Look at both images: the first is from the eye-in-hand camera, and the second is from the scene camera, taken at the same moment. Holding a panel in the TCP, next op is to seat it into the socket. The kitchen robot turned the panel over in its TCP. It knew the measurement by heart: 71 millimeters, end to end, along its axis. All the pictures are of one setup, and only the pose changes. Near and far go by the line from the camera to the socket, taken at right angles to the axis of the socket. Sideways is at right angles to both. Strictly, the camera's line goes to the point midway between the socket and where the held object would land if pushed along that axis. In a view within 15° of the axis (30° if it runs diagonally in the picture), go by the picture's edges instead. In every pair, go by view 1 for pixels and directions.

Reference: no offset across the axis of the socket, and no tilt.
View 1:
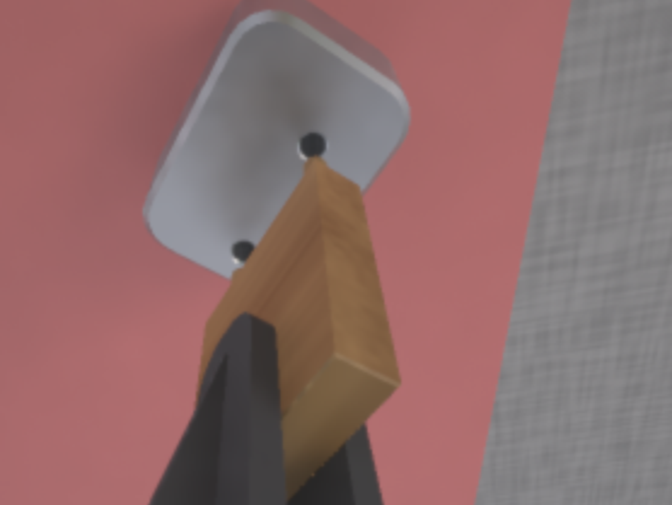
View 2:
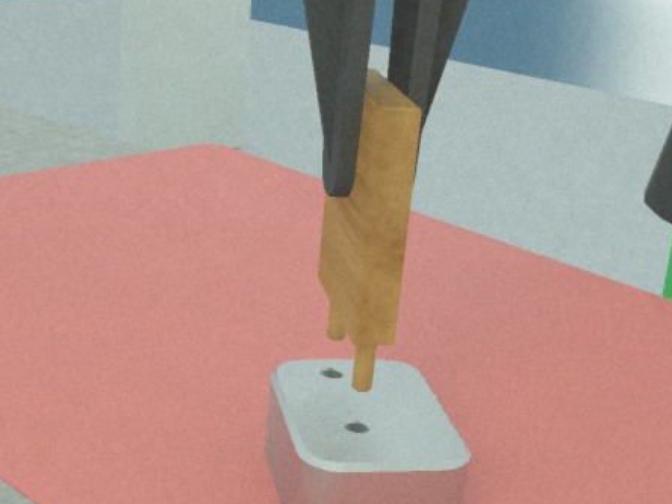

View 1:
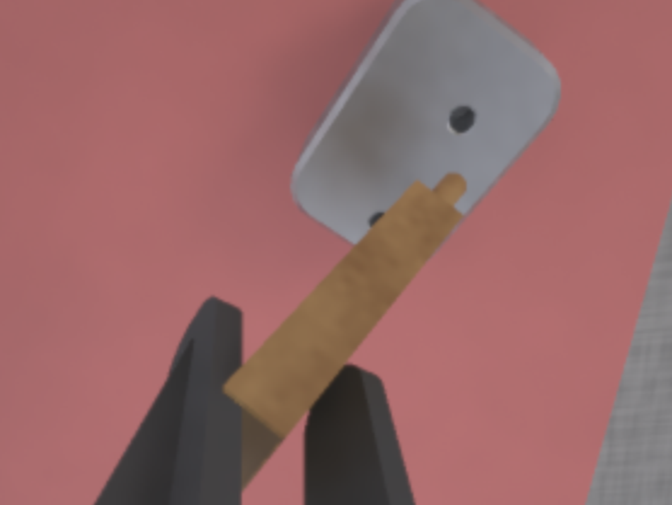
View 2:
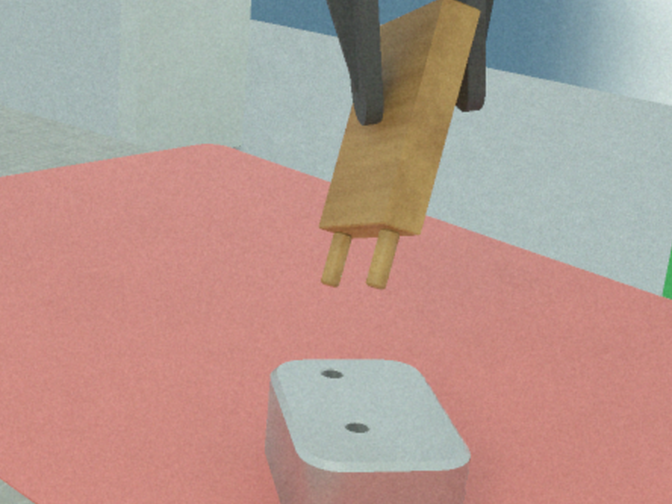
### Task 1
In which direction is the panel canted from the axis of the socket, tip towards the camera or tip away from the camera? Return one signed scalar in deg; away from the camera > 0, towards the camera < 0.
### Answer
-7
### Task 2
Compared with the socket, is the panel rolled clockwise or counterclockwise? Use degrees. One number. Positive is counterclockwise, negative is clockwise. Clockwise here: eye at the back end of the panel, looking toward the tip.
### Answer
6
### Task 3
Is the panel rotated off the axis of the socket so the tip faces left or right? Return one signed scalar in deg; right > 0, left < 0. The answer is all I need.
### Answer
27
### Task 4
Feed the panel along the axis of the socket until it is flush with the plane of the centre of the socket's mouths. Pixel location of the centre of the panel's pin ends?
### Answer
[414, 185]

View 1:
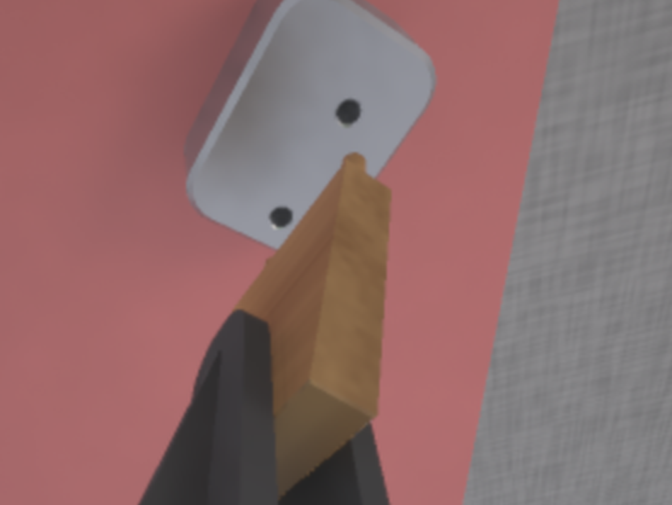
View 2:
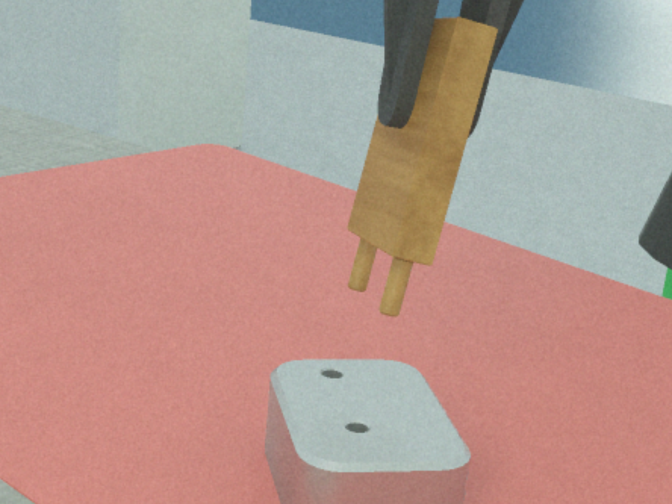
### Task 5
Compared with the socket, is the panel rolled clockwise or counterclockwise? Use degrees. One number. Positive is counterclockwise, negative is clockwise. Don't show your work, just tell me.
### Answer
0
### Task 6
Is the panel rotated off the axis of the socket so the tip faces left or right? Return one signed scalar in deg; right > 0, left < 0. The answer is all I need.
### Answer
16
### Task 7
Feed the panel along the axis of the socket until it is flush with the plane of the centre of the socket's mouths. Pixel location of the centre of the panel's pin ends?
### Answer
[294, 164]

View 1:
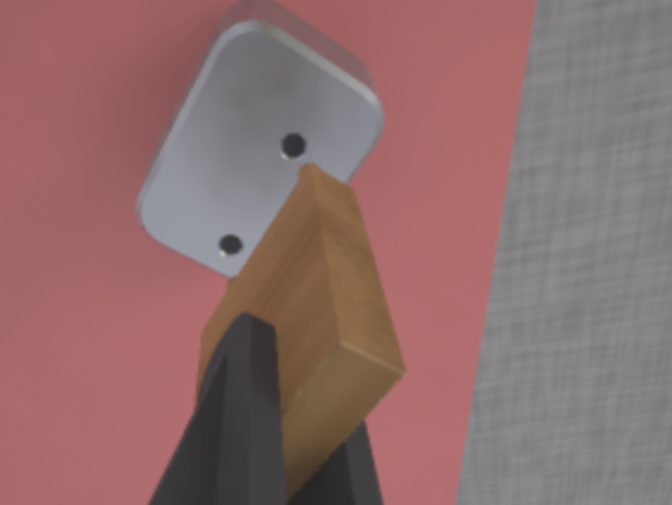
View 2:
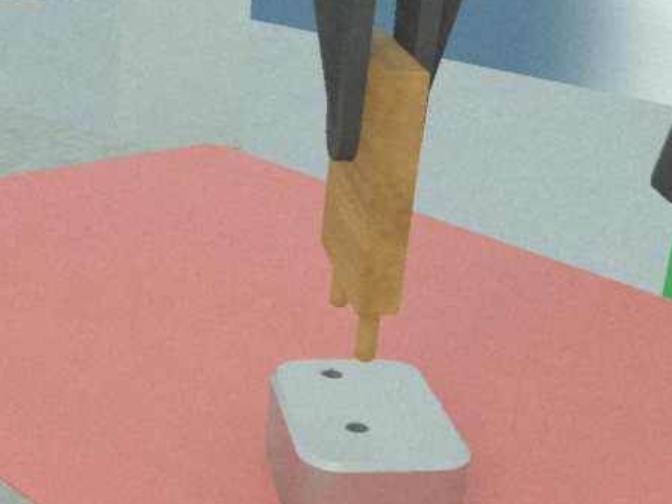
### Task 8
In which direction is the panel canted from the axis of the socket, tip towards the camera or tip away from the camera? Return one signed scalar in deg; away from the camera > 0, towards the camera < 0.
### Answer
2
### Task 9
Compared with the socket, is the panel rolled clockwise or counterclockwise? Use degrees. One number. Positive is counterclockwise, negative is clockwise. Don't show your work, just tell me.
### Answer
0
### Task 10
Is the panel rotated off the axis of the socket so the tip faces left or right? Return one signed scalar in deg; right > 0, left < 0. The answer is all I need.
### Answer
-1
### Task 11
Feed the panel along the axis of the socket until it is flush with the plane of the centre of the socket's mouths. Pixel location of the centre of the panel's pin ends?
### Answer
[271, 189]

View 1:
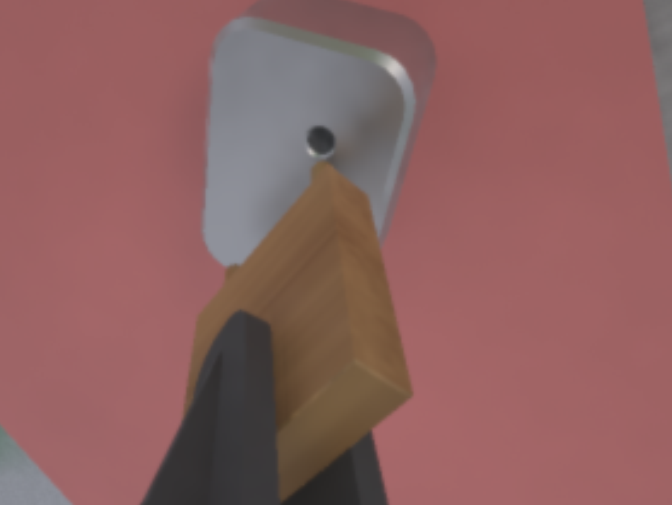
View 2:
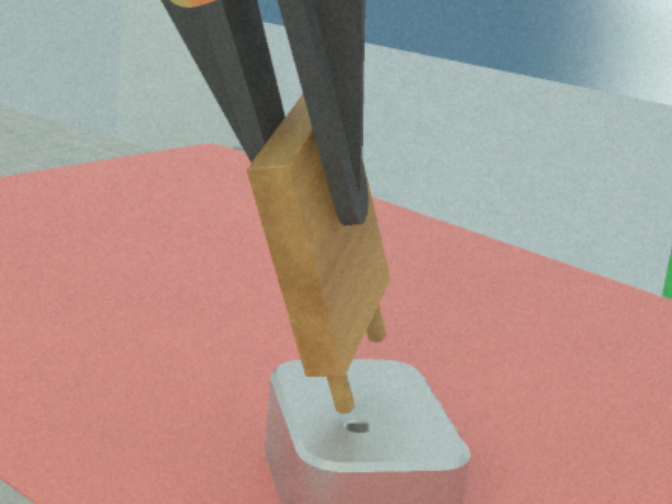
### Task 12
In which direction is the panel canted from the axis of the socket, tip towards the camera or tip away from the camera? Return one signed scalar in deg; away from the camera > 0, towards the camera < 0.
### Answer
12
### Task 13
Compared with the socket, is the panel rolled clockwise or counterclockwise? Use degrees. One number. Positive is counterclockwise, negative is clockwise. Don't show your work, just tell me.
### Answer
-29
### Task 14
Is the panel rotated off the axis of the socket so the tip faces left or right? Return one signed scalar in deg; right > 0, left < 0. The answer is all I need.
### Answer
-16
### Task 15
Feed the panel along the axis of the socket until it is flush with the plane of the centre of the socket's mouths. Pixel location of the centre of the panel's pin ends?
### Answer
[286, 210]
